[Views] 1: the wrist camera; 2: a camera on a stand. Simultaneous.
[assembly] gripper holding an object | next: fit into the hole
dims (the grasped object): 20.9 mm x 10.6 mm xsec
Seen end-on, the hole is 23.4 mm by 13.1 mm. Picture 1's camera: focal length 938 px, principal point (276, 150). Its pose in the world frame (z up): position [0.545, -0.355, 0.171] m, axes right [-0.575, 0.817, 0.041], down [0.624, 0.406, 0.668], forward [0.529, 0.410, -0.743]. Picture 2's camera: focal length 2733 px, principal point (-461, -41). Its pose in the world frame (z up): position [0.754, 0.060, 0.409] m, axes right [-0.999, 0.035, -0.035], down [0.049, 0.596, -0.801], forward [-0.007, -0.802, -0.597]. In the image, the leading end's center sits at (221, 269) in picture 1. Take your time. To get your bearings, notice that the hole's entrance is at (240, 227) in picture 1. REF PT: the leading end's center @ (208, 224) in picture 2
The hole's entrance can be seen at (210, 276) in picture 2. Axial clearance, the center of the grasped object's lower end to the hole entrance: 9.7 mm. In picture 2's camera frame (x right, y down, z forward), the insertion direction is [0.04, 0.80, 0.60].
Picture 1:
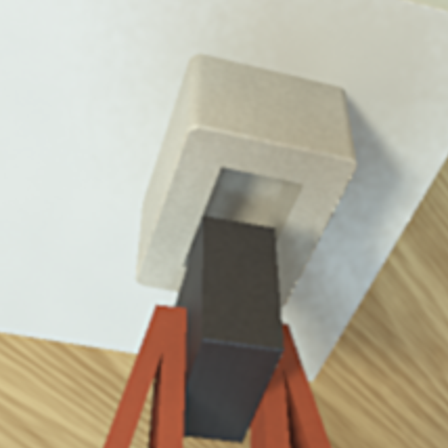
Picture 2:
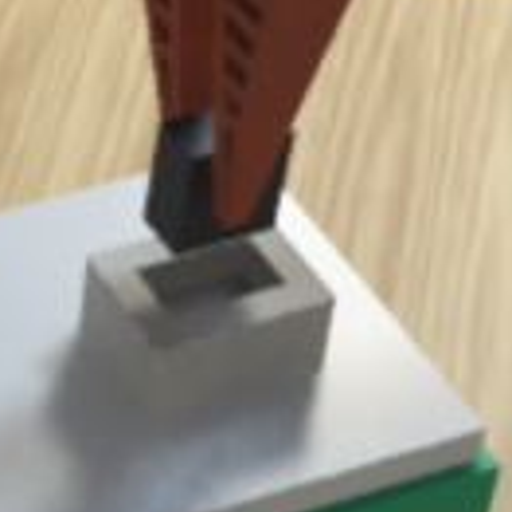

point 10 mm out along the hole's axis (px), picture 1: (241, 276)
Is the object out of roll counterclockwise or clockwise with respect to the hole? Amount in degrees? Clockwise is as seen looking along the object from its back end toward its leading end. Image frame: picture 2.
counterclockwise, 2°
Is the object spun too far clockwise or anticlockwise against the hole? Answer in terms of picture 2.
anticlockwise
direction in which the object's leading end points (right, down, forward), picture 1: [-0.06, -0.64, 0.77]
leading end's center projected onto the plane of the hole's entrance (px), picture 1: (222, 222)
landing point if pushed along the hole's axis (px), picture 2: (202, 265)
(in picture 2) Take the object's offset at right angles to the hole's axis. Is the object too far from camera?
Yes
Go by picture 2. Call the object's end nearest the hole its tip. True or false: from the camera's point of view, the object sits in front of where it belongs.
False
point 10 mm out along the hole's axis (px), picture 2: (216, 234)
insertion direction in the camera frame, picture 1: [-0.04, -0.67, 0.74]
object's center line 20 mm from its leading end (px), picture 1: (223, 380)
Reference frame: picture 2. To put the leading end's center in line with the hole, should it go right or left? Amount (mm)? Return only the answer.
right, 1.7 mm
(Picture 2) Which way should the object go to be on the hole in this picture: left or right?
right
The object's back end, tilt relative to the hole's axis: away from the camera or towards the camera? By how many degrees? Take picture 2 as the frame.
away, 1°
